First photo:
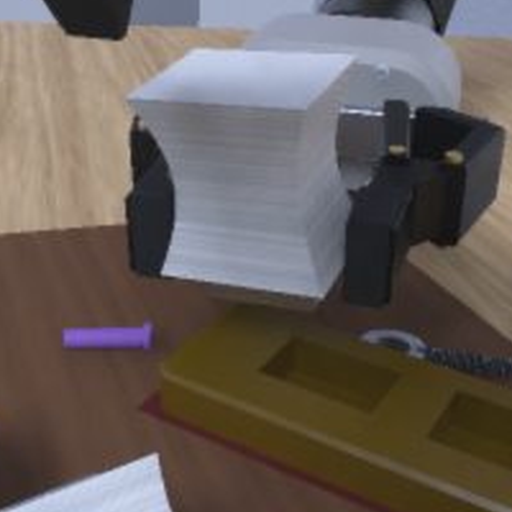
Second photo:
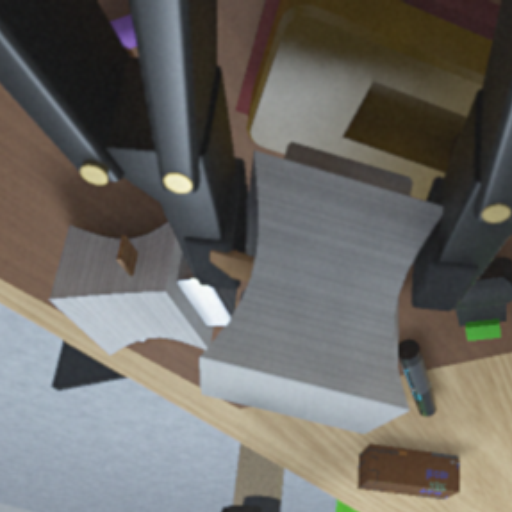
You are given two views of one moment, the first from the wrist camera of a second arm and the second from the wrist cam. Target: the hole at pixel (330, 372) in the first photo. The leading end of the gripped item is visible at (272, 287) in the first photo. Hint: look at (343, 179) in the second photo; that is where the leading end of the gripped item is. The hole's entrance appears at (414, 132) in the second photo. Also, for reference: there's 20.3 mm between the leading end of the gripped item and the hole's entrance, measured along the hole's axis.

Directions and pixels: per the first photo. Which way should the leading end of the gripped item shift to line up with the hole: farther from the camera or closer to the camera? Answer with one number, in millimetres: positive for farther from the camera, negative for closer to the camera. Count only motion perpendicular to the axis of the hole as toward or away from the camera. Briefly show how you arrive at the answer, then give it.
The first photo: leading end at (272, 287), hole at (330, 372)
The second photo: leading end at (343, 179), hole at (414, 132)
Let g be the gap along the axis, d the offset away from the first photo's camera, and s the offset to the right in the first photo
s ≈ -15.7 mm
In the first photo it looks 20.7 mm out along the axis: 0.81 g + 0.59 d + 0.03 s = 20.7
In the second photo it looks 9.7 mm out along the axis: 0.73 g - 0.68 d - 0.03 s = 9.7
Solving: g = 20.2 mm, d = 8.1 mm
=> -8.1
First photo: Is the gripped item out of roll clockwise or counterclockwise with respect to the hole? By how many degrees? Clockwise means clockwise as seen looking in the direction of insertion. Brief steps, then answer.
Across its leading end, its midline runs from (222, 280) to (323, 295)
Matched to the hole, that would run from (226, 276) to (320, 299)
So it's rolled about 8° counterclockwise
=> counterclockwise, 8 degrees
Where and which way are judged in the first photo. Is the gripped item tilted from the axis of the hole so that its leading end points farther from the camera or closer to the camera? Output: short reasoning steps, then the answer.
If it were straight, the gripped item would be seen about 59° from end-on
It's seen about 57° from end-on
Its back end leans 59 - 57 = 2° closer to the camera, so its leading end points farther from the camera
=> farther
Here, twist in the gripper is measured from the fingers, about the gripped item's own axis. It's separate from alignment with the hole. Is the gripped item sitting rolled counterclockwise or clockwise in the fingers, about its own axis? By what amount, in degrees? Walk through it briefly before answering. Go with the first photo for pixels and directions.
Across its leading end, its midline runs from (222, 280) to (323, 295)
Square in the fingers, that would run from (219, 285) to (326, 290)
So it's rolled about 9° clockwise
=> clockwise, 9 degrees
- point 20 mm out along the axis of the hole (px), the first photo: (333, 307)
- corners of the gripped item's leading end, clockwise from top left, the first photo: (235, 265), (334, 278), (312, 312), (209, 296)
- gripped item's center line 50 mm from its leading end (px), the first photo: (248, 103)
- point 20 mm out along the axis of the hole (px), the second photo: (410, 198)
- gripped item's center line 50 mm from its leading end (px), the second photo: (300, 373)
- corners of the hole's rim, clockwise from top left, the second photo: (373, 80), (492, 126), (449, 174), (341, 137)
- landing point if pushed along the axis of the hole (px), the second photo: (350, 110)
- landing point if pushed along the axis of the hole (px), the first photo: (271, 352)
